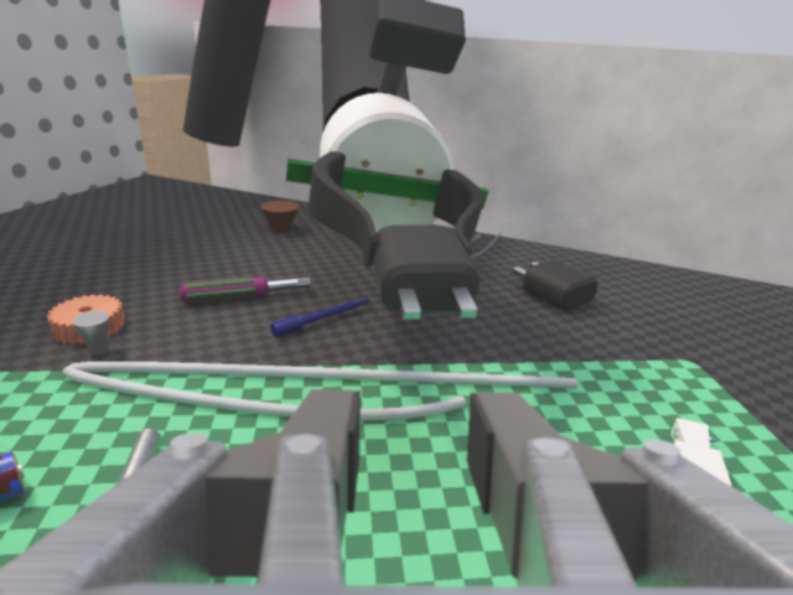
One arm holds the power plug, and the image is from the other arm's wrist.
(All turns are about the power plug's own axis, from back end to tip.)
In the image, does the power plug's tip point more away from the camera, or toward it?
toward
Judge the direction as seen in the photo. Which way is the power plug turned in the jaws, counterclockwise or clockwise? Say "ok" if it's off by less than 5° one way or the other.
counterclockwise
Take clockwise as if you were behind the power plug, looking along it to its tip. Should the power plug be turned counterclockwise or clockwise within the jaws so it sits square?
counterclockwise
